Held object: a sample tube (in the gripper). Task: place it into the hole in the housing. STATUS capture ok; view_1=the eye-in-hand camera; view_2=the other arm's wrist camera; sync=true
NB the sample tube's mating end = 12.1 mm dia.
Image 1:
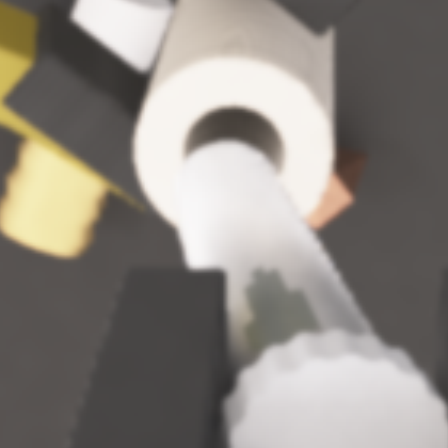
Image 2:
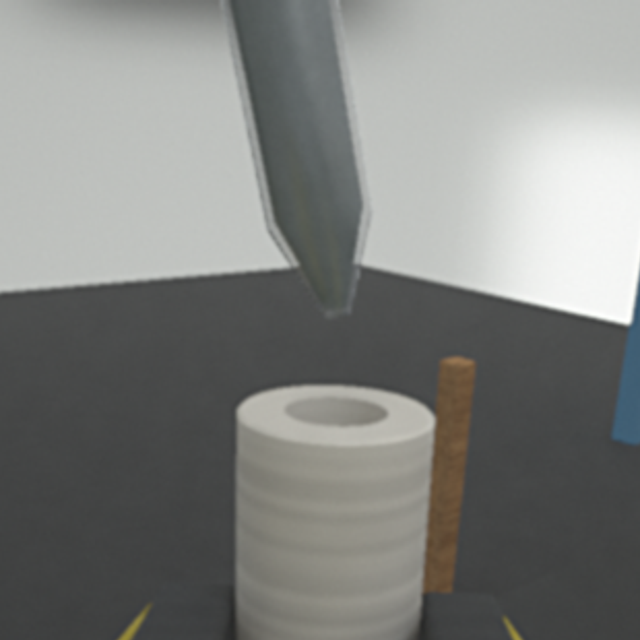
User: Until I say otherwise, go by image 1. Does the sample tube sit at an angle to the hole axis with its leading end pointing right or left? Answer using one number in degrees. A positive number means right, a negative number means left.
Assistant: -6
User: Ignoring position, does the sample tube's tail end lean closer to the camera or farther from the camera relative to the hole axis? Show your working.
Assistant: If it were straight, the sample tube would be seen about 21° from end-on
It's seen about 11° from end-on
Its tail end leans 21 - 11 = 10° closer to the camera, so its leading end points farther from the camera
=> Closer
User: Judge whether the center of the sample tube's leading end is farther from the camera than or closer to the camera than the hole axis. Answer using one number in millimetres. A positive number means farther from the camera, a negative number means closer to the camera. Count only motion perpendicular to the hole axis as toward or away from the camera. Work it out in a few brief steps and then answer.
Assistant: Image 1: leading end at (219, 178), hole at (233, 154)
Image 2: leading end at (337, 314), hole at (336, 411)
Let g be the gap along the axis, d the offset away from image 1's camera, and s the offset to the right in image 1
s ≈ -1.3 mm
In image 1 it looks 3.0 mm out along the axis: 0.34 g + 0.94 d + 0.01 s = 3.0
In image 2 it looks 11.1 mm out along the axis: 0.96 g + 0.15 d + 0.24 s = 11.1
Solving: g = 12.1 mm, d = -1.2 mm
=> -1.2
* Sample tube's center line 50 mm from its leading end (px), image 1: (262, 280)
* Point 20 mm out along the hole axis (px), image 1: (225, 214)
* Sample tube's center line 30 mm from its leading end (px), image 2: (286, 36)
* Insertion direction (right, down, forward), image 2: [-0.05, 0.93, 0.36]
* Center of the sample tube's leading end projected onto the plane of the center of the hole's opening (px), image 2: (333, 415)
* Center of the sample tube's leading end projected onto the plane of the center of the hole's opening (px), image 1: (225, 143)
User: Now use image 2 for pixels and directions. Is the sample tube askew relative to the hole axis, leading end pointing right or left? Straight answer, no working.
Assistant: Right
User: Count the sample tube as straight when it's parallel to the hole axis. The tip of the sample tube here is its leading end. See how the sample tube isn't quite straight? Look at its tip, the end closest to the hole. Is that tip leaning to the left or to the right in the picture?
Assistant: Right
